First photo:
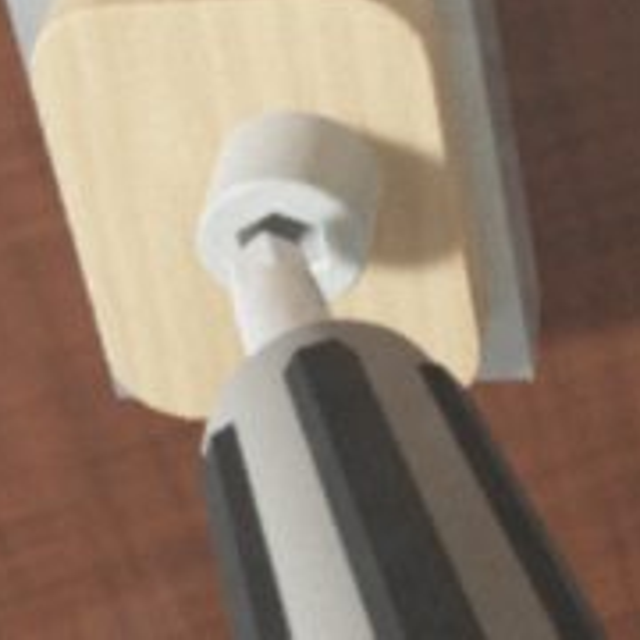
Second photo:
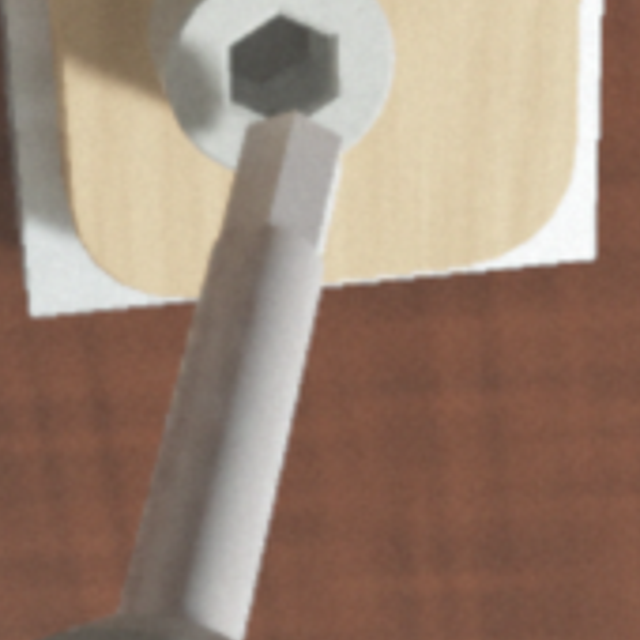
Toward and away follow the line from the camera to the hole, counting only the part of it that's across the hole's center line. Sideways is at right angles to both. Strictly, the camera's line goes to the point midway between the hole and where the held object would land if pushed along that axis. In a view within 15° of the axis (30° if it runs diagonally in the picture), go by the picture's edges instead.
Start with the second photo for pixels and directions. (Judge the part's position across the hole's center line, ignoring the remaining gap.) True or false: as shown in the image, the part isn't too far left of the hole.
False
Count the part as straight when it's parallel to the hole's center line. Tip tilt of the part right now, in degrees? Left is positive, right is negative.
-28°
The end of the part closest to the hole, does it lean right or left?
It leans right.
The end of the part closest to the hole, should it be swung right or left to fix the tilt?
It should be swung left.
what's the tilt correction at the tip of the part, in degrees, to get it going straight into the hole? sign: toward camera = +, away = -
-17°
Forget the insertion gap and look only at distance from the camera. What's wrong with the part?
Too far from the camera.
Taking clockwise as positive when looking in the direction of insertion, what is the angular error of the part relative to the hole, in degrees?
4°
